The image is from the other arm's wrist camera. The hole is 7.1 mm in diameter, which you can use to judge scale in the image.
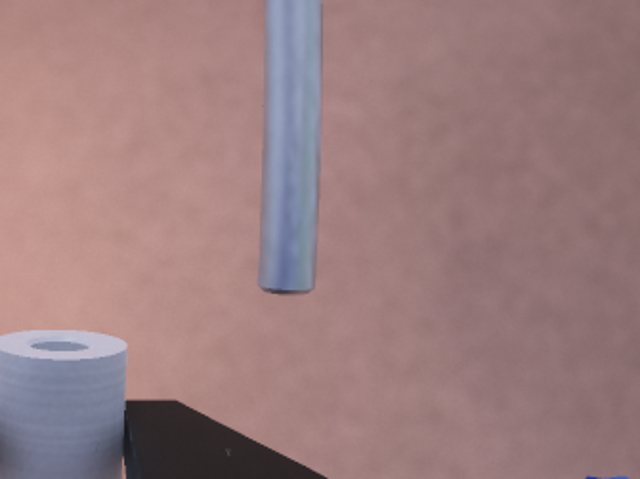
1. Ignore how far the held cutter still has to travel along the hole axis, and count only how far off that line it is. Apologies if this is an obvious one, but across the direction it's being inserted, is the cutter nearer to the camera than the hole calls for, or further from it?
nearer

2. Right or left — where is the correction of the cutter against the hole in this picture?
Left
